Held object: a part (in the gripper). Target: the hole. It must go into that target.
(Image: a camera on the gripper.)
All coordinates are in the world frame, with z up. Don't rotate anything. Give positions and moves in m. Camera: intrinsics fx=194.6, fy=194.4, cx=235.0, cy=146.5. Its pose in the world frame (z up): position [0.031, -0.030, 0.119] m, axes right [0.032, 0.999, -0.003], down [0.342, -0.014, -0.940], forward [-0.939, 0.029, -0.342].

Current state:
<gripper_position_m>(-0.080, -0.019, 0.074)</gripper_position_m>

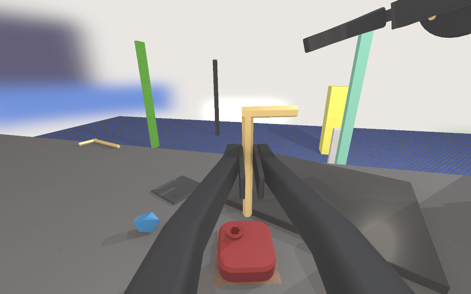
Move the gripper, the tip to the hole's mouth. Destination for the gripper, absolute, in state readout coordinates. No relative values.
(-0.075, -0.028, 0.065)
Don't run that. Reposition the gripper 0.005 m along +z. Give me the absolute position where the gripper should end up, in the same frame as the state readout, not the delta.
(-0.080, -0.019, 0.079)
